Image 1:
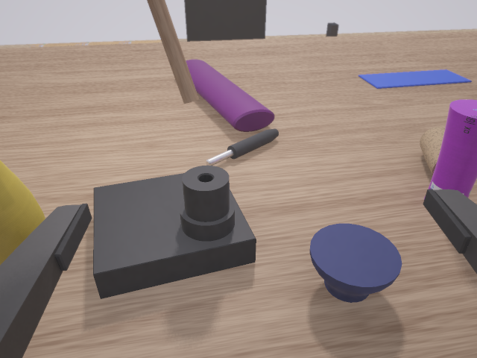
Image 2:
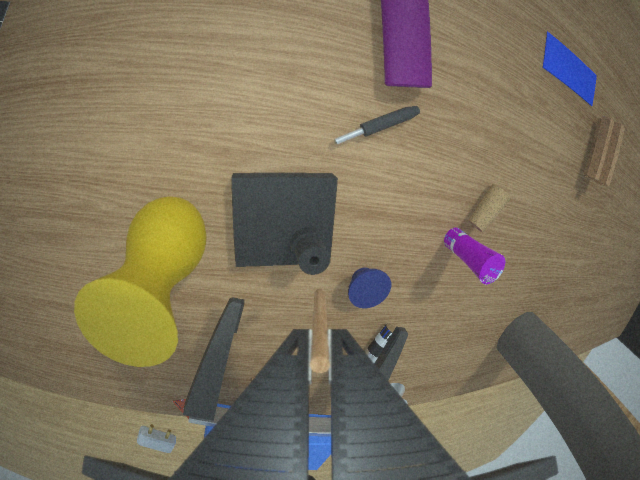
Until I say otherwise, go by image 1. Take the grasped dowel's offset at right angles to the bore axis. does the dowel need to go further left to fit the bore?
no
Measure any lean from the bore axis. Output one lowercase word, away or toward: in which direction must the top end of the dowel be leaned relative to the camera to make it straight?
toward
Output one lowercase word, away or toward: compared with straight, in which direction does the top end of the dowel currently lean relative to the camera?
away
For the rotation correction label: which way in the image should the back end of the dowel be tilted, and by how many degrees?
Right, 16°
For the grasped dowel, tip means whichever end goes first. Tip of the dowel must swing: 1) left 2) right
1
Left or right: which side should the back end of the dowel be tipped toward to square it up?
Right
